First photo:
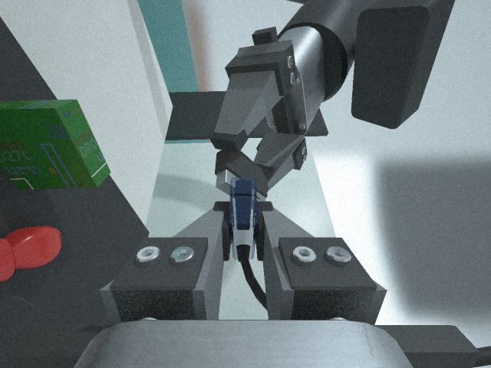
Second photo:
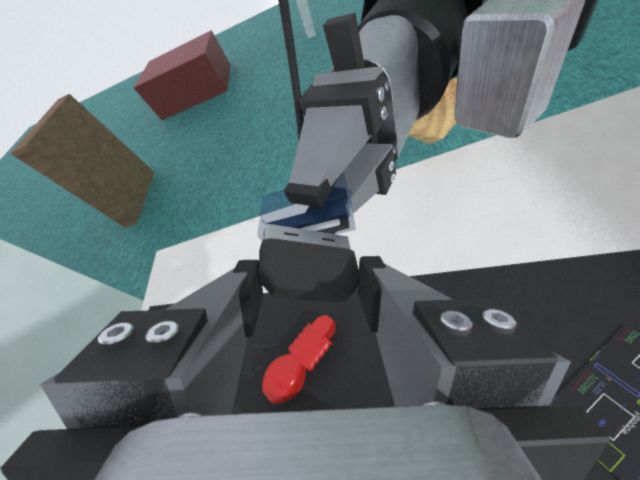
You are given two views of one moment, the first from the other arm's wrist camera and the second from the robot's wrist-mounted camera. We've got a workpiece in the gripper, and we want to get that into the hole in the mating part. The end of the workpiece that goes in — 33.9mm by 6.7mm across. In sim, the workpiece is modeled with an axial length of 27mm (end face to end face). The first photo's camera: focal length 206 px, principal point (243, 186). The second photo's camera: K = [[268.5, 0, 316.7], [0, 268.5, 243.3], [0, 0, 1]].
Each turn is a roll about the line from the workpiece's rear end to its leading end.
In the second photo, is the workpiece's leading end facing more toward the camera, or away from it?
Away
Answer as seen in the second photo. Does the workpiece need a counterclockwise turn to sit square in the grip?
Yes
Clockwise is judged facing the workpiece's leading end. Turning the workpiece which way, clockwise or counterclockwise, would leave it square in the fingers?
Clockwise
